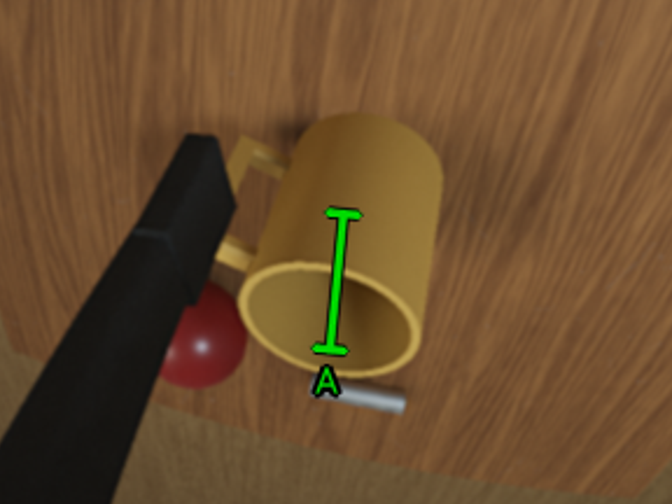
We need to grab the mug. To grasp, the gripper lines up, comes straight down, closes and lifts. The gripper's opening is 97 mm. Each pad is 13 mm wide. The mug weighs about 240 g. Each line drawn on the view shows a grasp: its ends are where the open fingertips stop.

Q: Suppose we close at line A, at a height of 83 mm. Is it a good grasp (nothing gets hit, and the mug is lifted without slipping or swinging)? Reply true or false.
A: true
